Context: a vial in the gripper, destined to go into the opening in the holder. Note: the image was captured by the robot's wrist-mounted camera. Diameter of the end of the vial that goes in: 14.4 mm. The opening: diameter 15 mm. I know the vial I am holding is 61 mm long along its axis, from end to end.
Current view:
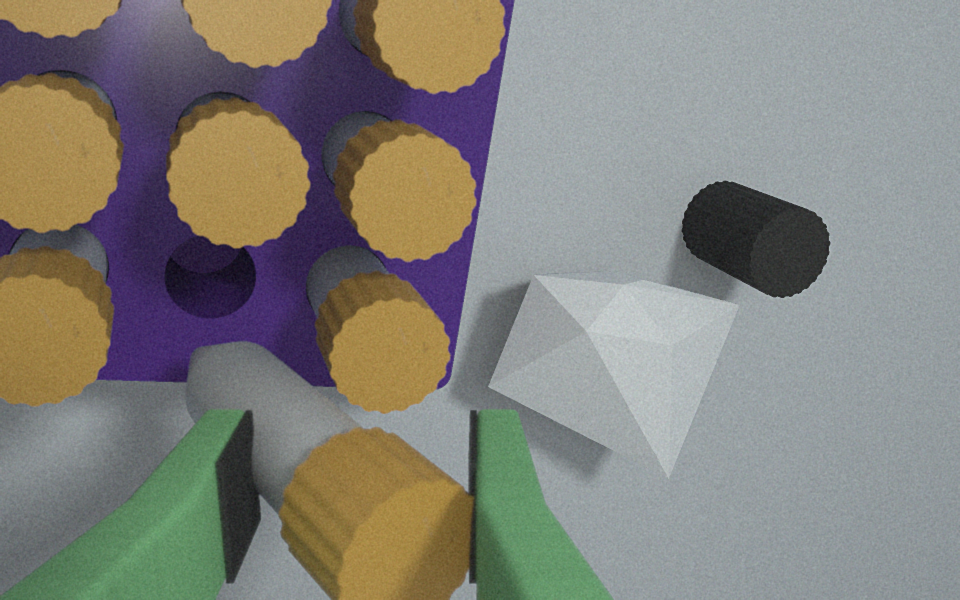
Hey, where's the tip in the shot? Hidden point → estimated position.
(201, 357)
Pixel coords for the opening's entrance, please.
(211, 276)
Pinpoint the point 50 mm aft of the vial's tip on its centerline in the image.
(361, 508)
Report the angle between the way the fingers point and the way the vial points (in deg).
36 degrees
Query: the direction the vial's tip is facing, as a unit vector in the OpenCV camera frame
[-0.59, -0.30, 0.75]
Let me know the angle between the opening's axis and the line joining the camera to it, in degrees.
17 degrees
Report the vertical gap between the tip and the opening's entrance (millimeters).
17 mm
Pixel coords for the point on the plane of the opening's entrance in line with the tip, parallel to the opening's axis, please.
(197, 320)
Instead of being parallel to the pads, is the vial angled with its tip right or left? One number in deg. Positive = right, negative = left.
-36
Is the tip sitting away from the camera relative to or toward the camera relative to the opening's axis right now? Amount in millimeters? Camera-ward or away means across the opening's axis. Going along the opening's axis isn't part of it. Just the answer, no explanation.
away, 7 mm
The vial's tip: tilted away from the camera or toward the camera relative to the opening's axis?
toward
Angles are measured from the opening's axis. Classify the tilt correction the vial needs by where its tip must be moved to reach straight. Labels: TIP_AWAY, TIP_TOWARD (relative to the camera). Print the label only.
TIP_AWAY
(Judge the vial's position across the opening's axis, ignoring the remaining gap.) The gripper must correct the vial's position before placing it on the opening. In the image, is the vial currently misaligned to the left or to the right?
To the left
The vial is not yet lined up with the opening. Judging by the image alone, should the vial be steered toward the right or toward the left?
Toward the right
